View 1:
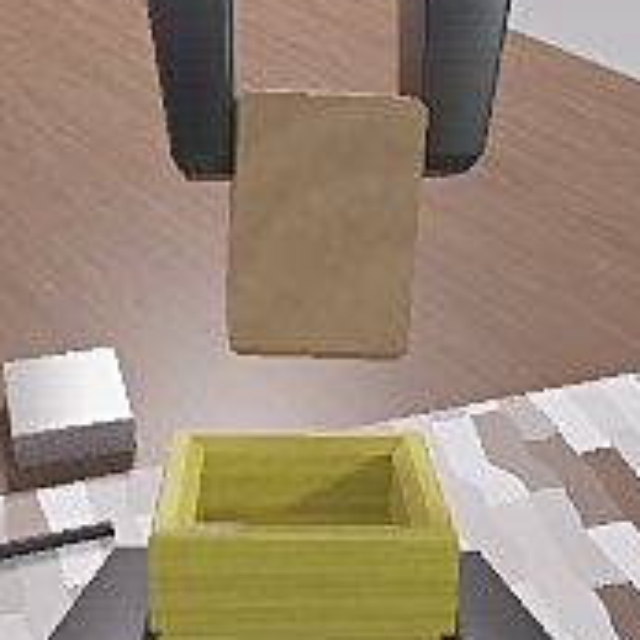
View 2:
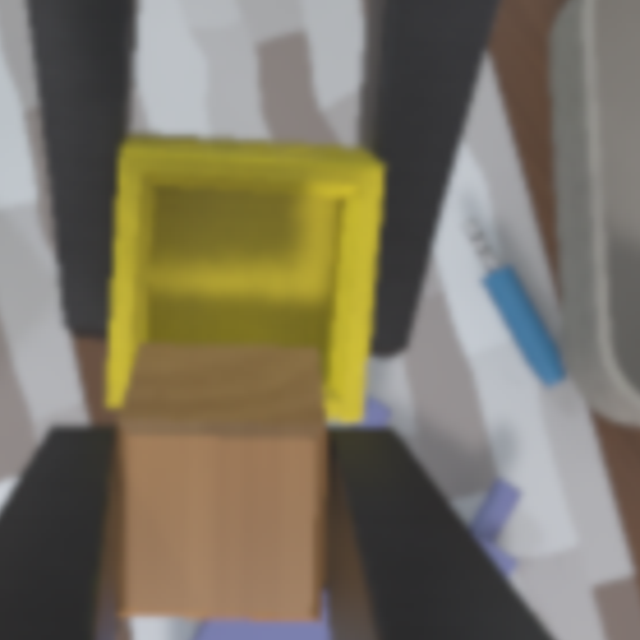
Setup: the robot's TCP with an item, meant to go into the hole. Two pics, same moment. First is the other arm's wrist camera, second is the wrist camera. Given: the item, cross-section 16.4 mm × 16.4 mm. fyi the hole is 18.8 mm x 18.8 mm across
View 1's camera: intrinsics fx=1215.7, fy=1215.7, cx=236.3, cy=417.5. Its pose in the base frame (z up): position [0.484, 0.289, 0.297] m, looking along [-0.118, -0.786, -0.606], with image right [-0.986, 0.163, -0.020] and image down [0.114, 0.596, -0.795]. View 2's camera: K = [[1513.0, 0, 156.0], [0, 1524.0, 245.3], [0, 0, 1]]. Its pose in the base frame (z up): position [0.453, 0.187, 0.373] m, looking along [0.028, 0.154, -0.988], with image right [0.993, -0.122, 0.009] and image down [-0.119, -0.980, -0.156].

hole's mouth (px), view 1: x=300, y=476
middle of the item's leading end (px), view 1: x=309, y=340
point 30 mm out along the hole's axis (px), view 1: x=307, y=145
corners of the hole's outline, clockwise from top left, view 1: x=203, y=439, x=392, y=441, x=414, y=519, x=192, y=516
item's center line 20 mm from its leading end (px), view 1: x=322, y=132
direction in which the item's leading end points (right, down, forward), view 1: [-0.04, 0.96, 0.28]
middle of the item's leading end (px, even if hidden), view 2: x=227, y=428
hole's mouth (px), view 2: x=243, y=288
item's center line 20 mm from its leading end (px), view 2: x=221, y=509
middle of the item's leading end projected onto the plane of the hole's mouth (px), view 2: x=225, y=401
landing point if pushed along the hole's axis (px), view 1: x=307, y=433
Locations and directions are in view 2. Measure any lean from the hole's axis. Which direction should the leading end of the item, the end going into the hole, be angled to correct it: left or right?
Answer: left
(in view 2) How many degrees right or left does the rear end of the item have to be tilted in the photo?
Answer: 2° right.
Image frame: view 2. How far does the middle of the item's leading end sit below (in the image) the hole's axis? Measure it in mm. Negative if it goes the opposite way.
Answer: 11.5
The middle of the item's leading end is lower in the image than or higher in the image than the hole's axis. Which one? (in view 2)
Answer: lower
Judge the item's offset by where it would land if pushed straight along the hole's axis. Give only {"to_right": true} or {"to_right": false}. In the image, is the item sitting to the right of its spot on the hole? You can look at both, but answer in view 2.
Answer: {"to_right": false}
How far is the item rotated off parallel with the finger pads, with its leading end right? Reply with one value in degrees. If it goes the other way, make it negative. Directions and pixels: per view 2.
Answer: 3
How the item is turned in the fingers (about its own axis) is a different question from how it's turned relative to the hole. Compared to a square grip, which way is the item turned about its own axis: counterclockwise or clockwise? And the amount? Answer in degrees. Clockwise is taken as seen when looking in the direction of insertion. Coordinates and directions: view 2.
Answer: 0 degrees
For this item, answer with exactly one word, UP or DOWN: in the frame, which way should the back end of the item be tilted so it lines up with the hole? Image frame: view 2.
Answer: UP
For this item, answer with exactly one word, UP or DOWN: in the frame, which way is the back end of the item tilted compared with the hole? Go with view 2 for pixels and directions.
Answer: DOWN
